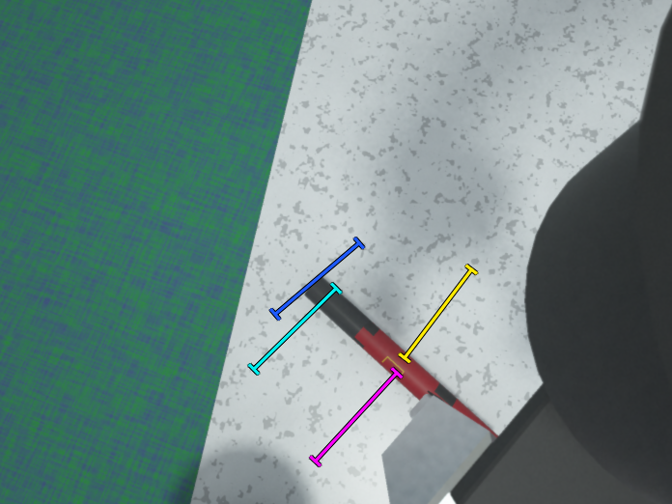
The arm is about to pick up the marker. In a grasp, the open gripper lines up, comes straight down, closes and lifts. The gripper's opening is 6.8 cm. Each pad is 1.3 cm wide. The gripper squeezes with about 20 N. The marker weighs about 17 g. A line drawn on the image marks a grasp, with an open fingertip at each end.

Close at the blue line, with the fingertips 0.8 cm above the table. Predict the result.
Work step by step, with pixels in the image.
Open fingertips: (275, 314) and (359, 243)
Way in: clear.
The fingers overlap it by 0.8 cm from their tips.
Width at the pads: 1.6 cm
Once gripped, the pads press on it head-on.
Weight: about 17 g
Center of mass: (398, 363), 6.8 cm horizontally from the middle of where it's gripped
The pads can hold that.
Answer: It's held firmly, and lifts cleanly.
